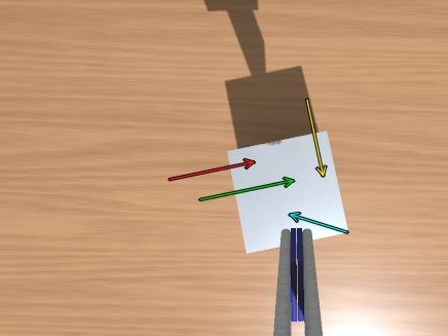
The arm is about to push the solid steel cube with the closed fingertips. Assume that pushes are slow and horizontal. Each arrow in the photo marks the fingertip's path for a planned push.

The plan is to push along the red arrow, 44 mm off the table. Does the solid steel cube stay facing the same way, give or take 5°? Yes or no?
No
